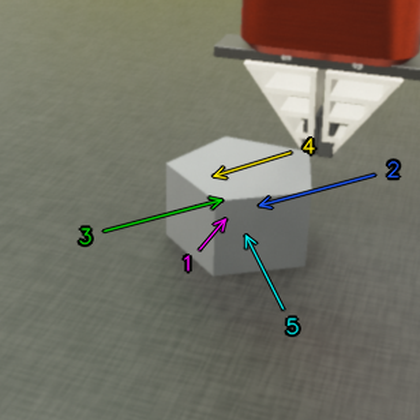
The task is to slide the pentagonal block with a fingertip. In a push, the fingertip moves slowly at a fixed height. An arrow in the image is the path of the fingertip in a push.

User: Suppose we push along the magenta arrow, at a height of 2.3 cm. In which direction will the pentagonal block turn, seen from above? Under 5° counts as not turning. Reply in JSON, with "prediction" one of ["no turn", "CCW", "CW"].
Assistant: {"prediction": "no turn"}
